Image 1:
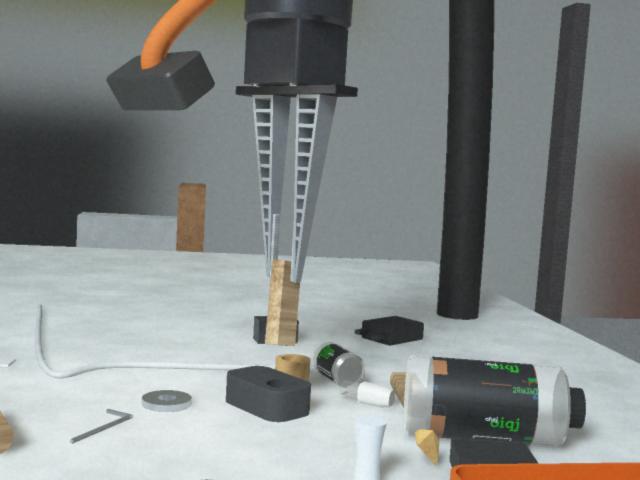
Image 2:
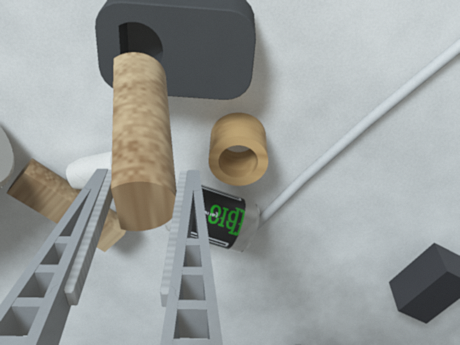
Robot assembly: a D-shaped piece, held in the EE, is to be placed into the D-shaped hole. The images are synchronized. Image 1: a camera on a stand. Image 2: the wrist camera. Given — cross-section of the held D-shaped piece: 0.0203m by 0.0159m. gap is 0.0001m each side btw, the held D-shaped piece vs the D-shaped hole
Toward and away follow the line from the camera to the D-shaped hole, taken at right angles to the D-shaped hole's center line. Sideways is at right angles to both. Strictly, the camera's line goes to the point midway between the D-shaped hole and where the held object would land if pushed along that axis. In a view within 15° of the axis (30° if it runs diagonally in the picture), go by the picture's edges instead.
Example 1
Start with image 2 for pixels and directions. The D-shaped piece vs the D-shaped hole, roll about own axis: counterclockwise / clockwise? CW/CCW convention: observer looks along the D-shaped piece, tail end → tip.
counterclockwise

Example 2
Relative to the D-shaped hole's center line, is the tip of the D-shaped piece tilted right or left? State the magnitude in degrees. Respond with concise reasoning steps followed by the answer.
Tip at (135, 78)
50 mm back along its center line: (138, 191)
If it were straight, that would be at (101, 163)
The difference has a component of 45.6 px right
At about 3.93 px/mm, that's 45.6 / 3.93 = 11.6 mm
Its tail end leans asin(11.6 / 50) = 13° that way, so its tip points left
Answer: 13° left

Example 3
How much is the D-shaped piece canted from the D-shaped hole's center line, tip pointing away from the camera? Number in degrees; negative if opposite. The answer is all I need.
-6

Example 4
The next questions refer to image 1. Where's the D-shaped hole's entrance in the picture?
(282, 383)

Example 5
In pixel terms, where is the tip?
(280, 345)

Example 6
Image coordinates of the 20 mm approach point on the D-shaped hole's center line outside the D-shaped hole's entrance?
(283, 354)

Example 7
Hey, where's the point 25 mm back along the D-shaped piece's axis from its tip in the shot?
(283, 307)

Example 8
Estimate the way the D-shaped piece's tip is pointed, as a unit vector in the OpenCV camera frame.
[-0.08, 0.99, -0.15]

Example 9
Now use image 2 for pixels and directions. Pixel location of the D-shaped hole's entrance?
(135, 48)

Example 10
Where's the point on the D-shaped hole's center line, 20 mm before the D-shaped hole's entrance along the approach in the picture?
(125, 71)

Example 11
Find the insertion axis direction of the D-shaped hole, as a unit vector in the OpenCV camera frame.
[0.01, -0.59, 0.81]

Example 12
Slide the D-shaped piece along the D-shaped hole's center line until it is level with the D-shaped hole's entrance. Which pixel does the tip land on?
(146, 49)

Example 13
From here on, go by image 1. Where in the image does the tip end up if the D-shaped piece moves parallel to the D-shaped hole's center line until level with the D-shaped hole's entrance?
(278, 382)
